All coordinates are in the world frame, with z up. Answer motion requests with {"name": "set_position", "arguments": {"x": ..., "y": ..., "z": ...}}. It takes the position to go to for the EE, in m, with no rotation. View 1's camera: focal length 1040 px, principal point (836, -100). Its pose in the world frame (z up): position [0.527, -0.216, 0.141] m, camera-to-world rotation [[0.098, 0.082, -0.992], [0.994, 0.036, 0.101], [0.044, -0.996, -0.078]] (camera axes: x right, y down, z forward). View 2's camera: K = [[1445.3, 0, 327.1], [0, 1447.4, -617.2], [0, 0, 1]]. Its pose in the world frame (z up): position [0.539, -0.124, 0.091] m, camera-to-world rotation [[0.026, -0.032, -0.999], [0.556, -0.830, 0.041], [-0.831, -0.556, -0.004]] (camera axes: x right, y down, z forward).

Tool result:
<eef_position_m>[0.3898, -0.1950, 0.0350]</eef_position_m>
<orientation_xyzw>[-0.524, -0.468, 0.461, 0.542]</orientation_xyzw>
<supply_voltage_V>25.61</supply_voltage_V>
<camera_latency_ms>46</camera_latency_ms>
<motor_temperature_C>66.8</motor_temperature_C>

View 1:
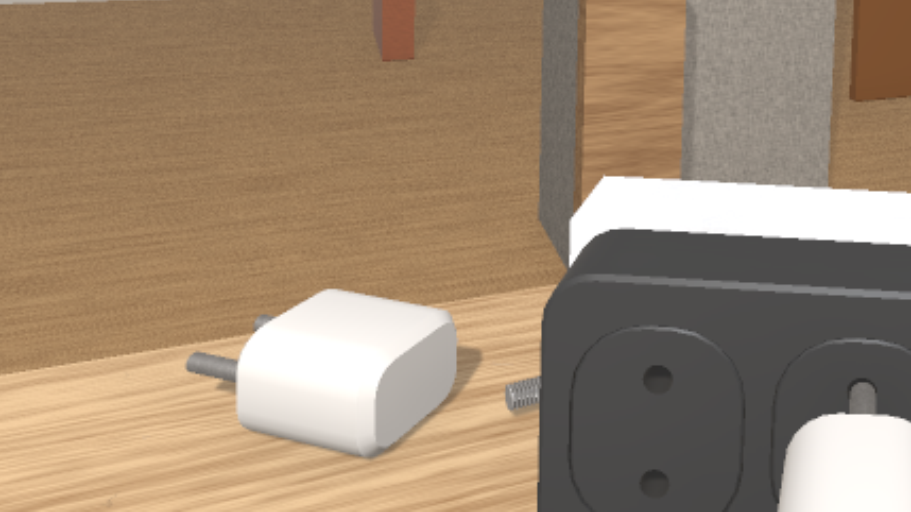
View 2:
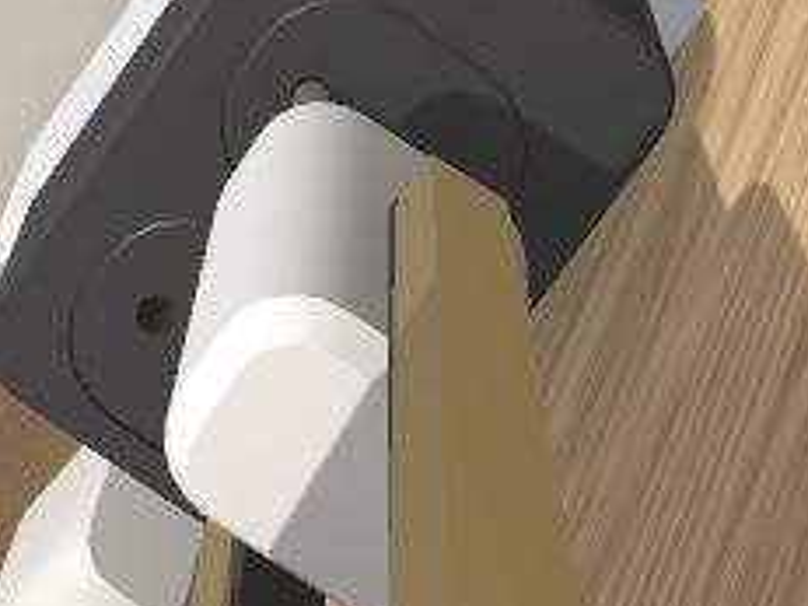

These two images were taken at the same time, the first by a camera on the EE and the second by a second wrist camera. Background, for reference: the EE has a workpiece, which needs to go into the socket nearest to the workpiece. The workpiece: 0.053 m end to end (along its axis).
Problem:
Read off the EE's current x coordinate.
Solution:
0.3898 m
